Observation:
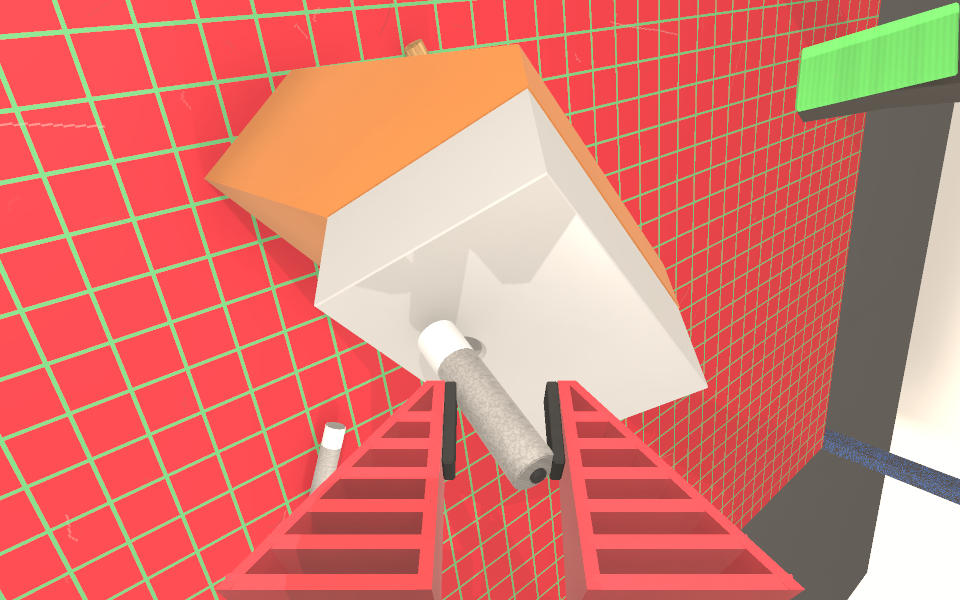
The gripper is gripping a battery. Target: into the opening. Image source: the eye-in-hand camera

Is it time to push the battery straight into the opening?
Not yet. Swing the battery's tail end 26 degrees to the left and 6 degrees away from the viewer, pivoting on its tip. Shift the battery 6.1 mm to the right and 10.3 mm away from the viewer. Then slide it straight in.
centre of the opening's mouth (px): (460, 352)
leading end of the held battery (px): (436, 335)
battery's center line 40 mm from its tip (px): (525, 458)
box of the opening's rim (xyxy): [439, 339, 482, 364]
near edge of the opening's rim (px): (460, 339)
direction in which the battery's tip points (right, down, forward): [-0.50, -0.59, 0.64]
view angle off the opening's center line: 53 degrees
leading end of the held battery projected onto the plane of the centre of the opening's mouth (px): (436, 328)
